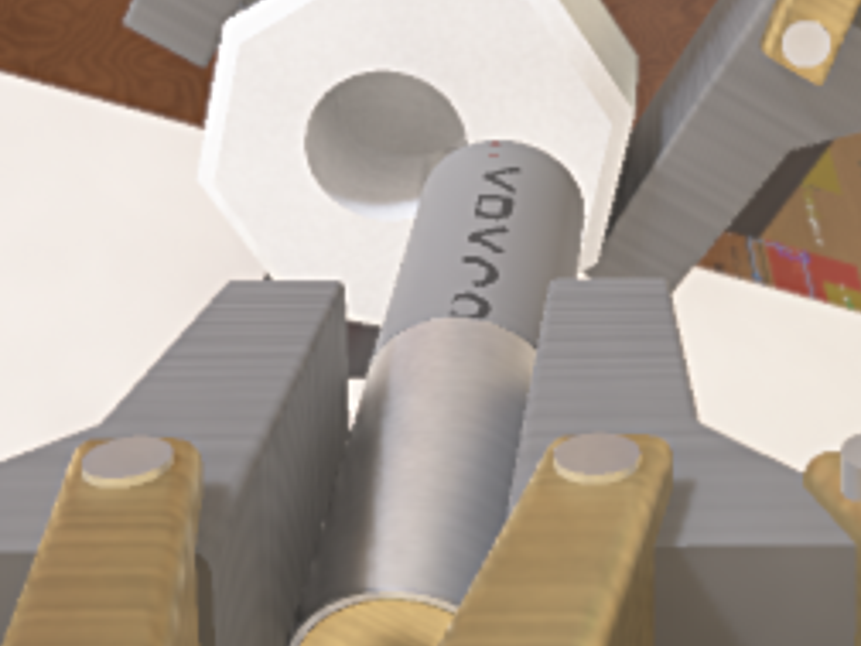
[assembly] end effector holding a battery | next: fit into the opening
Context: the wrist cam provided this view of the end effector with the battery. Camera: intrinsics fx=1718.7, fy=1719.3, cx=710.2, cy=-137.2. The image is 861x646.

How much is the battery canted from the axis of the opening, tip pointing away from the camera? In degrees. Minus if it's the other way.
-8
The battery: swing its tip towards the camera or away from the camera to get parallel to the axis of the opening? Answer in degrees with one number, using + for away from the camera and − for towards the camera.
8
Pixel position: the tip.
[503, 207]
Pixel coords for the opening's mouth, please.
[386, 146]
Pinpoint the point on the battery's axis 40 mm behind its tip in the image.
[427, 555]
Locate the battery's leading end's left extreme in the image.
[424, 186]
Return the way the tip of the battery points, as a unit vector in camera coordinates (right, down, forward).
[0.01, -0.39, 0.92]
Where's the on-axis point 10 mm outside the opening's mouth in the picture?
[367, 194]
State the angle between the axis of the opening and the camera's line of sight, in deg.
26°
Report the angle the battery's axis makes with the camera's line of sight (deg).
35°
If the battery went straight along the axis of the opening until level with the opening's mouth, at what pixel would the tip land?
[516, 145]
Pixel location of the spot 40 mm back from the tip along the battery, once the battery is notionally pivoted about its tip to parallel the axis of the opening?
[442, 490]
